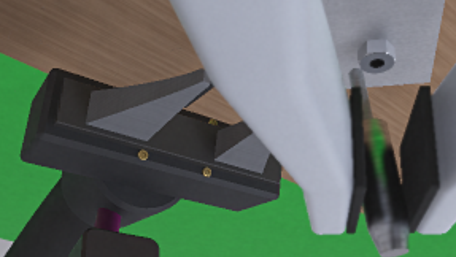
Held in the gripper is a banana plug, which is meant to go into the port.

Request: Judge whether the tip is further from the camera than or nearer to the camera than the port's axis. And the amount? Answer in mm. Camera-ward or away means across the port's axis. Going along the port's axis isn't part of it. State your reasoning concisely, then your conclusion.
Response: Tip at x=355, y=71, port at x=376, y=63
Gap along the axis ≈ 7.2 mm
Pushed straight in, it lands at x=353, y=48
Its miss has a component of 17.2 px nearer to the camera
Scale that way ≈ 2.13 px/mm
Offset = 17.2 / 2.13 = 8.1 mm
Final answer: Nearer, 8.1 mm
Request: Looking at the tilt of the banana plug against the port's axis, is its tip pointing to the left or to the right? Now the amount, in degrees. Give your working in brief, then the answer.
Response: Tip at x=355, y=71
50 mm back along its center line: x=393, y=246
If it were straight, that would be at x=365, y=250
The difference has a component of 28.2 px to the right
At about 4.29 px/mm, that's 28.2 / 4.29 = 6.6 mm
Its back end leans asin(6.6 / 50) = 8° that way, so its tip points to the left
Final answer: Left, 8°
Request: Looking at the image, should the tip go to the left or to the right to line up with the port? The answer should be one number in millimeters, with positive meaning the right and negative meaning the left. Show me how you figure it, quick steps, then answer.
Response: Tip at x=355, y=71, port at x=376, y=63
Gap along the axis ≈ 7.2 mm
Pushed straight in, it lands at x=353, y=48
Its miss has a component of 22.1 px to the left
Scale that way ≈ 3.63 px/mm
Offset = 22.1 / 3.63 = 6.1 mm
Final answer: +6.1
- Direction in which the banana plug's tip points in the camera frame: [-0.13, -0.92, 0.37]
